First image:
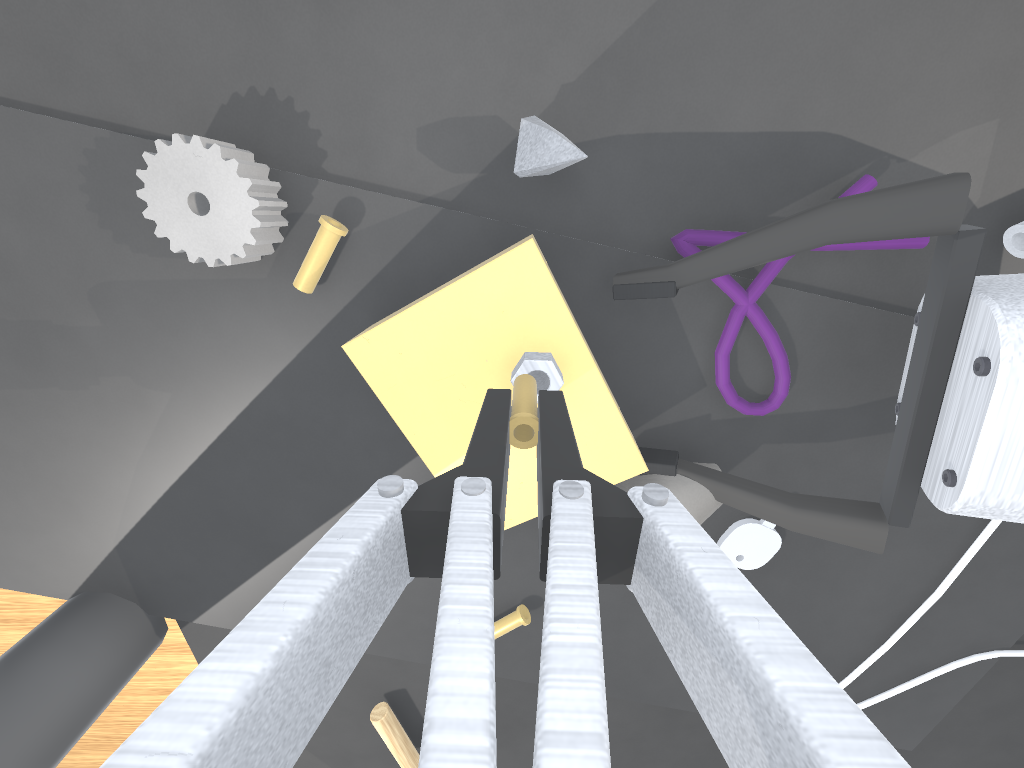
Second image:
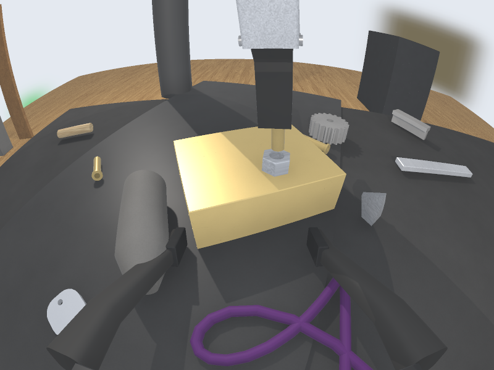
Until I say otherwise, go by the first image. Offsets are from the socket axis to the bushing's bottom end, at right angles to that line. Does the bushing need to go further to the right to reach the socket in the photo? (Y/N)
Y
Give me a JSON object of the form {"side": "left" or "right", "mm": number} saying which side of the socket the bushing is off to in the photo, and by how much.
{"side": "left", "mm": 3.9}
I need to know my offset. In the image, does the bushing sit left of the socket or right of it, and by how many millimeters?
Left of it, 3.9 mm
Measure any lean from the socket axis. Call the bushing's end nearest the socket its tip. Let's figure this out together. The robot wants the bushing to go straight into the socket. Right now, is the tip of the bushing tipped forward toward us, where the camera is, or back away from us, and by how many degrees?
Forward toward us, 4 degrees.
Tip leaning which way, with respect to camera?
Toward the camera.
